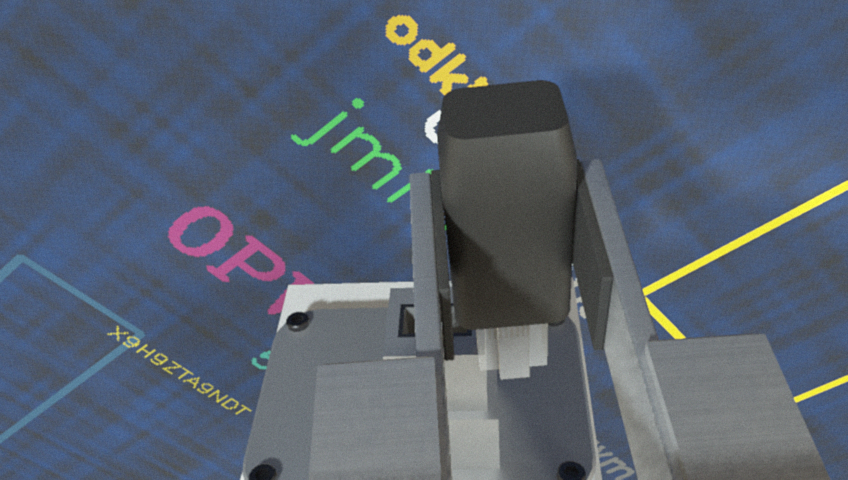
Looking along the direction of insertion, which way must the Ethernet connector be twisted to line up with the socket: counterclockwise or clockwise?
clockwise
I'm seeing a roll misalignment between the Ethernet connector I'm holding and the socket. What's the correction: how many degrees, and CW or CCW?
4° CW
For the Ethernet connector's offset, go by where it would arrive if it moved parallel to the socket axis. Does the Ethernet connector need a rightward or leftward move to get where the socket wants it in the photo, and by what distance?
Leftward, 13.4 mm
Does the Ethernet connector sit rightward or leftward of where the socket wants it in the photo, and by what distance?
Rightward, 13.4 mm
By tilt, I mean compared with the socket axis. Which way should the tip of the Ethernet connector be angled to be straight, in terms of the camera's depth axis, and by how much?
Toward the camera, 3°
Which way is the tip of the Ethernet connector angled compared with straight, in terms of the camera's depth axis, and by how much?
Away from the camera, 3°
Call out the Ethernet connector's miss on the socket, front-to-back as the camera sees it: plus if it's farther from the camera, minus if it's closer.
-9.7 mm
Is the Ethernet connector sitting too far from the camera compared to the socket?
No
